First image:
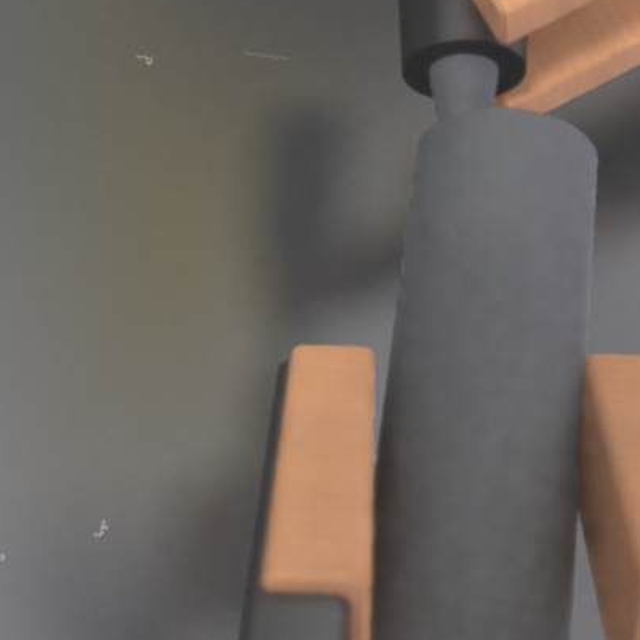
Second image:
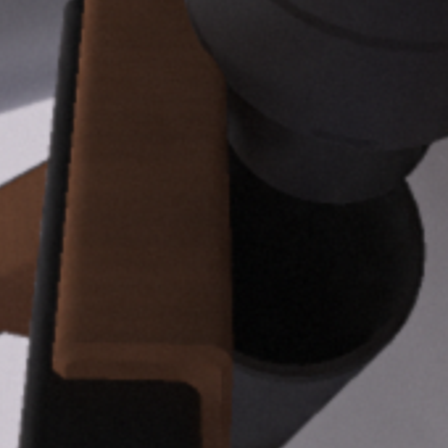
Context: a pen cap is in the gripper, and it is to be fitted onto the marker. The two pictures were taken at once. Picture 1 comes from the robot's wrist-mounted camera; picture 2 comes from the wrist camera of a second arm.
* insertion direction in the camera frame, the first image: [0.04, -0.93, 0.37]
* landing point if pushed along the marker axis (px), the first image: (506, 143)
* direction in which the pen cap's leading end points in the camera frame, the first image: [0.15, -0.89, 0.43]
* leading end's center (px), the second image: (286, 234)
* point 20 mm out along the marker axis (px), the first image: (465, 337)
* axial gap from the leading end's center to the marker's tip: 1.2 mm
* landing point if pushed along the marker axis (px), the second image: (288, 227)
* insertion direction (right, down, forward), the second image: [0.06, -0.58, -0.81]

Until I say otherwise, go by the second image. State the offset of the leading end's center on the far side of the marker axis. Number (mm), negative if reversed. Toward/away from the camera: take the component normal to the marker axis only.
-4.4

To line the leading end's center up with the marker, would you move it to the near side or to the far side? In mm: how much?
4.4 mm to the far side
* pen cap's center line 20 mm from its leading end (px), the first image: (488, 338)
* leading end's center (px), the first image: (506, 154)

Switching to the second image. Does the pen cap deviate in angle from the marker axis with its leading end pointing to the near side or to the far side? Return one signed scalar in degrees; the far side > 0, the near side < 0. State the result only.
-4

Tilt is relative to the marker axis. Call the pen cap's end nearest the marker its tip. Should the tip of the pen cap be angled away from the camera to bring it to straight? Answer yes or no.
yes
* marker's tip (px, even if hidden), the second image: (306, 163)
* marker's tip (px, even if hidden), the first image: (464, 149)

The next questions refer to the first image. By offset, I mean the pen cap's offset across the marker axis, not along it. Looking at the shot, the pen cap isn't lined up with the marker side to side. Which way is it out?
Right

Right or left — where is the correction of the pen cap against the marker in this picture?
Left
